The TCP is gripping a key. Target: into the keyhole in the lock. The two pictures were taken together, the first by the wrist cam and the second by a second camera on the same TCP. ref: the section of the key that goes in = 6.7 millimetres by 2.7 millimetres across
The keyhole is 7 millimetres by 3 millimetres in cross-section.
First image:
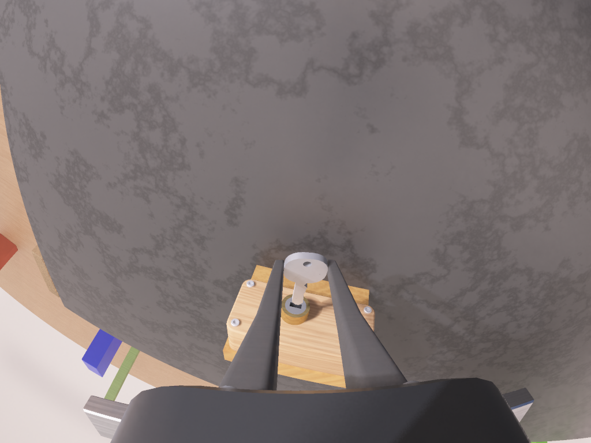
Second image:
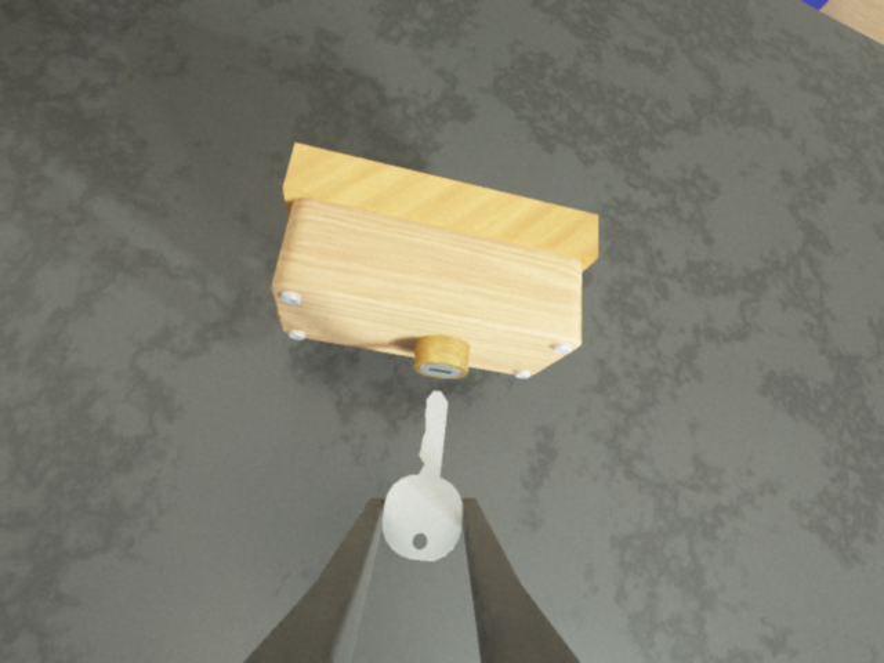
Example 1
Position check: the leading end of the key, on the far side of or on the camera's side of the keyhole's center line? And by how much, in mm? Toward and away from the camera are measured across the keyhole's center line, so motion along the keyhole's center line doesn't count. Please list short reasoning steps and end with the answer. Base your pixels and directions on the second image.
The second image: tip at [437, 393], keyhole at [440, 370]
The first image: tip at [297, 302], keyhole at [295, 305]
Let g be the gap along the axis, d the offset away from the second image's camera, and s the offset to the right in the second image
s ≈ -0.1 mm
In the second image it looks 6.6 mm out along the axis: 0.96 g + 0.28 d = 6.6
In the first image it looks 1.7 mm out along the axis: 0.57 g + 0.81 d - 0.12 s = 1.7
Solving: g = 7.9 mm, d = -3.5 mm
Answer: camera's side, 3.5 mm

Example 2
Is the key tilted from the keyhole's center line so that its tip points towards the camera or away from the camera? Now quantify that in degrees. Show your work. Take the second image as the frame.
If it were straight, the key would be seen about 77° from end-on
It's seen about 70° from end-on
Its rear end leans 77 - 70 = 7° towards the camera, so its tip points away from the camera
Answer: away, 7 degrees

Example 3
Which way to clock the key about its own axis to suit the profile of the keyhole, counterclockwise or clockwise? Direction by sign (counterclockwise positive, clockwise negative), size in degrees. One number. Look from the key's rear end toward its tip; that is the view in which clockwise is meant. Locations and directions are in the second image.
-12
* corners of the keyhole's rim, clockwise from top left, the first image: [290, 302], [301, 304], [301, 308], [289, 306]
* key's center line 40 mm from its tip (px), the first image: [307, 262]
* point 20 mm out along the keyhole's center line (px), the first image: [299, 284]
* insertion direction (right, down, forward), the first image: [-0.11, 0.76, 0.64]
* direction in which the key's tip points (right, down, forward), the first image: [-0.11, 0.68, 0.72]
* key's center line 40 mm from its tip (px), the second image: [420, 538]
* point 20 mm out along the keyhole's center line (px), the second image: [432, 435]
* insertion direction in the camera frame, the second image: [0.11, -0.93, 0.35]
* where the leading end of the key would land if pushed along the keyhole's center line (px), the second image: [440, 367]
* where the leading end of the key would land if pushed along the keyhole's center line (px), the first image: [295, 310]
